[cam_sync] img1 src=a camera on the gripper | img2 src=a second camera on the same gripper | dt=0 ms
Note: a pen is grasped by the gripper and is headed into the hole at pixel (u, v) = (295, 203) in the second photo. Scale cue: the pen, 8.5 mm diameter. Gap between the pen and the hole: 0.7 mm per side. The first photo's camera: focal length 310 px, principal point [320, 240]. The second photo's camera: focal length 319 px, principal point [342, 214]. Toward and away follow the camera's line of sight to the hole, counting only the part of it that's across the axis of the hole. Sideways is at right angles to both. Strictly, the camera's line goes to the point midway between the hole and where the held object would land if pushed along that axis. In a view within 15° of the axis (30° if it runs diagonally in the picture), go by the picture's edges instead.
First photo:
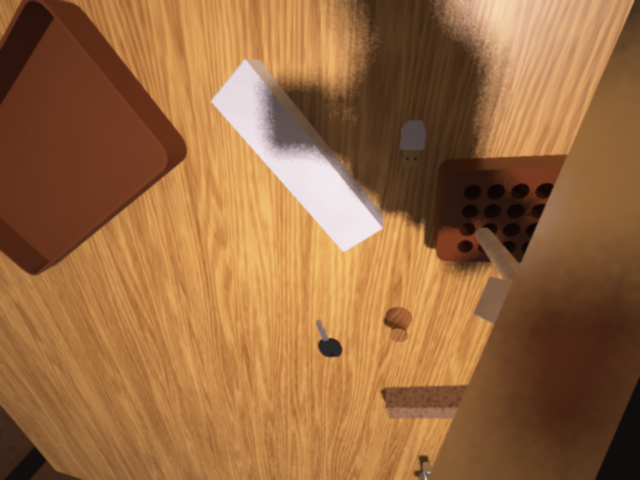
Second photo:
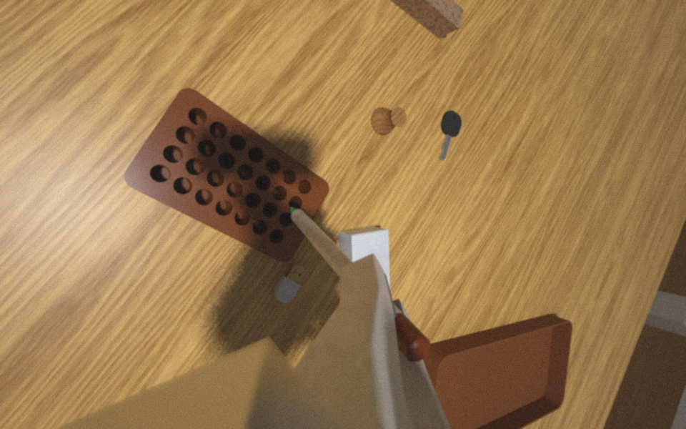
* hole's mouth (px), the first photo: [467, 229]
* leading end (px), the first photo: [478, 228]
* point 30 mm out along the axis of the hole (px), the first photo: [477, 253]
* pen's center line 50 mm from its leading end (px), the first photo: [497, 253]
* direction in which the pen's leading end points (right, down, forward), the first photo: [0.29, -0.28, 0.92]
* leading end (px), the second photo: [290, 207]
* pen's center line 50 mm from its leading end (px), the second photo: [316, 236]
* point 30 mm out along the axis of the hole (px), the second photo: [313, 206]
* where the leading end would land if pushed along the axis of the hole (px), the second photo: [286, 206]
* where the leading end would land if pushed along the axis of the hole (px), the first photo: [475, 222]
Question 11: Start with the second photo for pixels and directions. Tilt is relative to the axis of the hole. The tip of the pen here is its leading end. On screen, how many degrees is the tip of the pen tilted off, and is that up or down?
14°, up
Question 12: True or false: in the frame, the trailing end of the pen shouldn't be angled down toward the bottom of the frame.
True
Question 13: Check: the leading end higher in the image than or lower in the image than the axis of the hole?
lower
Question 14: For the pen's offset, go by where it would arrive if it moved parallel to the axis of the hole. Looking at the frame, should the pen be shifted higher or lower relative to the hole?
Higher
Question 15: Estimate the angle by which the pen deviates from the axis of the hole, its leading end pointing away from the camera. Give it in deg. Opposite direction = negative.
1
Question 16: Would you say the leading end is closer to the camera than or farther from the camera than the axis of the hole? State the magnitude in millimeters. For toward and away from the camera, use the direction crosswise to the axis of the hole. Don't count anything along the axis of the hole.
closer, 5.9 mm
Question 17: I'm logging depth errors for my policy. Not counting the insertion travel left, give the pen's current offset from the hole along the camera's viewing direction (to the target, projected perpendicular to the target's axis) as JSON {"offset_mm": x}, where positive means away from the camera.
{"offset_mm": -5.9}
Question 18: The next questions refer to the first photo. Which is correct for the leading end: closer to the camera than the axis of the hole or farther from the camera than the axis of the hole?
closer
